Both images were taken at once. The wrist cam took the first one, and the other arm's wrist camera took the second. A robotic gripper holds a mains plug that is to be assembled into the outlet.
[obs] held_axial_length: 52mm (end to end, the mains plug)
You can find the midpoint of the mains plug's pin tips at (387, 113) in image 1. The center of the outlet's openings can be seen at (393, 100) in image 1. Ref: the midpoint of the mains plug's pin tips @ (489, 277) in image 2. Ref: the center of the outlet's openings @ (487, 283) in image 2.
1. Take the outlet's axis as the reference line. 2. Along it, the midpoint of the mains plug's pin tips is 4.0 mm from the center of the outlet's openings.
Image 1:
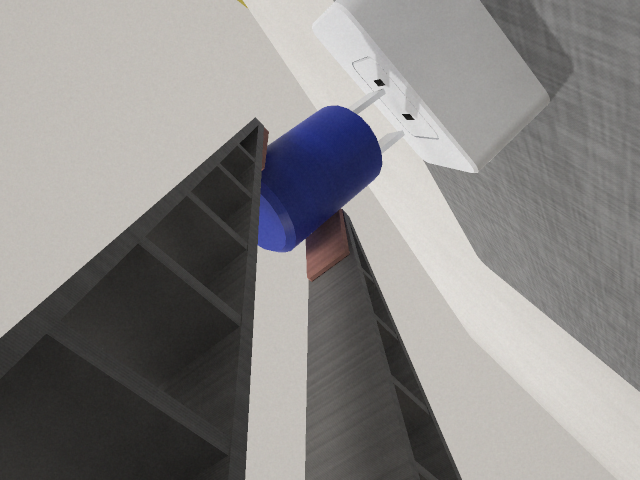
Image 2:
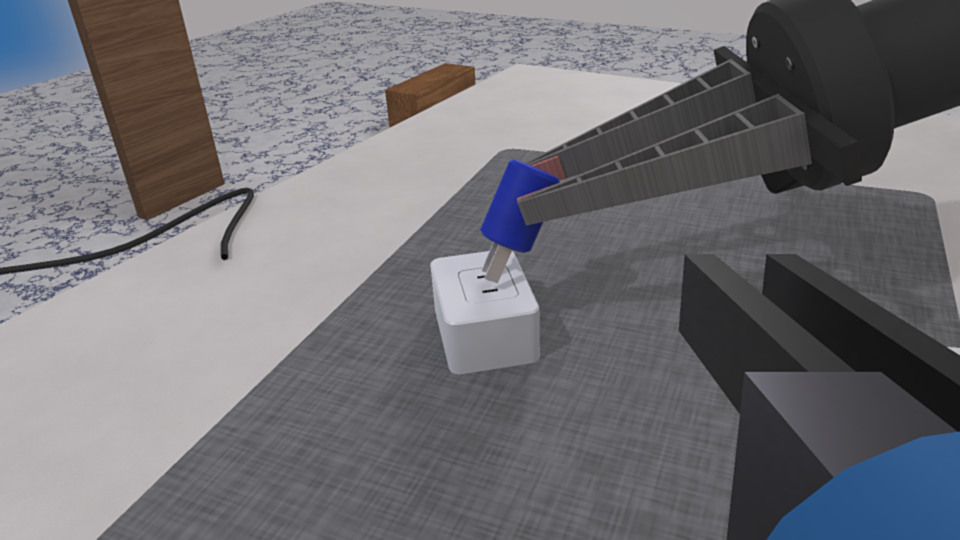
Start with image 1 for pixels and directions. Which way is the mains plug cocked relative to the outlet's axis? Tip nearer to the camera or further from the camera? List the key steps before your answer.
If it were straight, the mains plug would be seen about 77° from end-on
It's seen about 47° from end-on
Its rear end leans 77 - 47 = 30° nearer to the camera, so its tip points further from the camera
Final answer: Further

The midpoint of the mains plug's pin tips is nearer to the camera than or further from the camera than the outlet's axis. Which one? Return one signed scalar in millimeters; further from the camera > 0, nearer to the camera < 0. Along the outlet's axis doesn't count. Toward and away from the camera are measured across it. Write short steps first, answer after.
Image 1: tip at (387, 113), outlet at (393, 100)
Image 2: tip at (489, 277), outlet at (487, 283)
Let g be the gap along the axis, d the offset away from image 1's camera, and s the offset downward in image 1
s ≈ 1.4 mm
In image 1 it looks 3.8 mm out along the axis: 0.97 g + 0.24 d = 3.8
In image 2 it looks 0.9 mm across the axis (right is positive): -0.93 d + 0.36 s = 0.9
Solving: g = 4.0 mm, d = -0.4 mm
Final answer: -0.4

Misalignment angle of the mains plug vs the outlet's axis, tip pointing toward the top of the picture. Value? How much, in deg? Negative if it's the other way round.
-5

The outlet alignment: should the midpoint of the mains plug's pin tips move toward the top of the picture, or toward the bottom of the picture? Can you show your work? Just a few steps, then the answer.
Tip at (387, 113), outlet at (393, 100)
Gap along the axis ≈ 4.0 mm
Pushed straight in, it lands at (397, 103)
Its miss has a component of 4.9 px toward the bottom of the picture
Scale that way ≈ 3.59 px/mm
Offset = 4.9 / 3.59 = 1.4 mm
Final answer: Up
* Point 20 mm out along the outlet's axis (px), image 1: (342, 150)
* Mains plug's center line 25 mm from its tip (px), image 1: (329, 158)
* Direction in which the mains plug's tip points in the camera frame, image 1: [0.66, -0.57, 0.49]
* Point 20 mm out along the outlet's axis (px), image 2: (485, 244)
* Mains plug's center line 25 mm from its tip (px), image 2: (511, 226)
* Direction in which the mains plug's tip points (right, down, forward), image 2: [-0.39, 0.90, 0.21]
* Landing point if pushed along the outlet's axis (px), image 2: (489, 284)

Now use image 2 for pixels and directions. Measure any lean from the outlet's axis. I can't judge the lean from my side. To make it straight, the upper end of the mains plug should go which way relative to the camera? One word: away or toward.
toward

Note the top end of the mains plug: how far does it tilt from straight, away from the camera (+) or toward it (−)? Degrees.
18°
